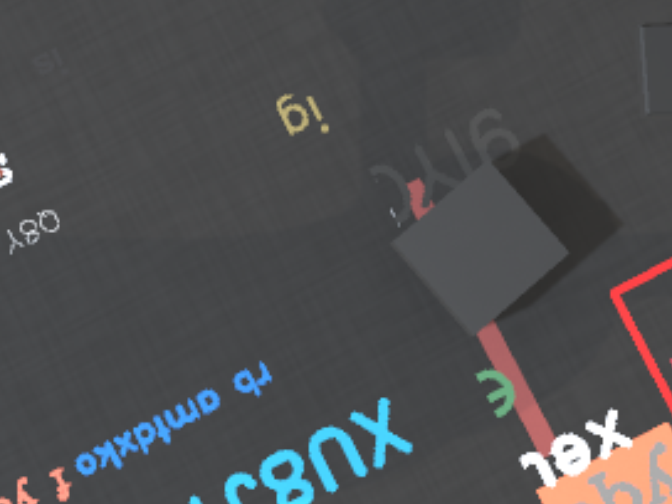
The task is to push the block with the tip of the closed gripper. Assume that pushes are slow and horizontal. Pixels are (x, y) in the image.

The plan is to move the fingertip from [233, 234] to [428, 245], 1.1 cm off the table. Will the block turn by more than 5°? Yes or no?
No
